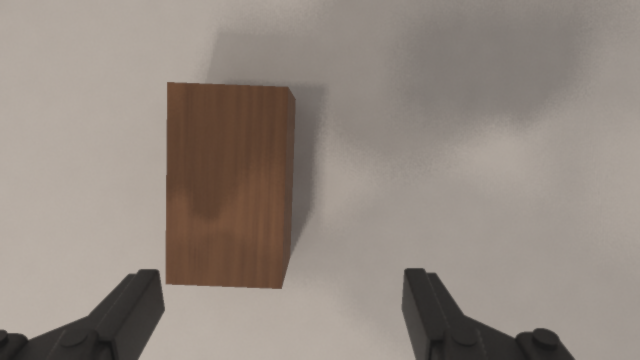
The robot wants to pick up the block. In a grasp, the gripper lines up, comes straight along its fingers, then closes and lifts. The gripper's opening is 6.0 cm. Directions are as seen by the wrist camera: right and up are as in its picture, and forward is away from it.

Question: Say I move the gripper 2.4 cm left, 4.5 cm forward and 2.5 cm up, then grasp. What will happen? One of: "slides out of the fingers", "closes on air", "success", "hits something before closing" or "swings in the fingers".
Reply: success

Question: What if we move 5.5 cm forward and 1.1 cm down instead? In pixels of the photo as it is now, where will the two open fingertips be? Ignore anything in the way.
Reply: [216, 282] and [374, 281]

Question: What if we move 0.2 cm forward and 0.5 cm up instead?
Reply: [165, 268] and [401, 267]

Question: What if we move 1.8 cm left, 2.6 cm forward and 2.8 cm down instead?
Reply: [134, 357] and [327, 357]

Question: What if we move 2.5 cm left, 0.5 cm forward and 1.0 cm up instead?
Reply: [73, 245] and [302, 245]
